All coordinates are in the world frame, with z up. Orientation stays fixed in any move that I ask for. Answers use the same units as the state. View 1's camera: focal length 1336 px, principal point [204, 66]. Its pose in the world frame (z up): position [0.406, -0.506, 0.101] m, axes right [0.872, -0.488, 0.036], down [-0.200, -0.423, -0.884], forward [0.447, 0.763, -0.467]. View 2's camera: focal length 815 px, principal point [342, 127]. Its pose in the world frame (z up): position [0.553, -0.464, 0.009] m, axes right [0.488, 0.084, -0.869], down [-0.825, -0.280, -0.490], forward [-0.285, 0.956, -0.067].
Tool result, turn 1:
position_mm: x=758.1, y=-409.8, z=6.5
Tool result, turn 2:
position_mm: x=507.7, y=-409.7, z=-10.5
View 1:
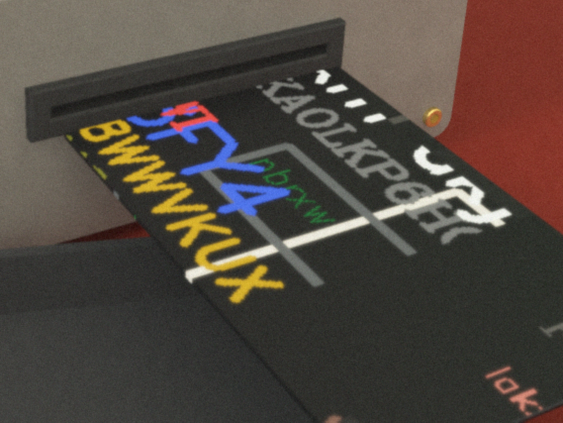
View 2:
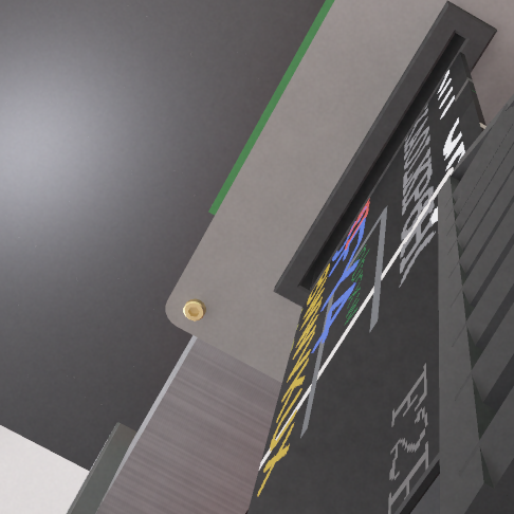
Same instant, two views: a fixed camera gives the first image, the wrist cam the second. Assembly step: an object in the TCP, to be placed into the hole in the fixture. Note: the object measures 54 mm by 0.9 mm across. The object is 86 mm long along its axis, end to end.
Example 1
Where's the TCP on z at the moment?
-10.5 mm

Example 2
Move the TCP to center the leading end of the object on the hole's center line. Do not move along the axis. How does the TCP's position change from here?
x=0.9, y=0.0, z=0.9
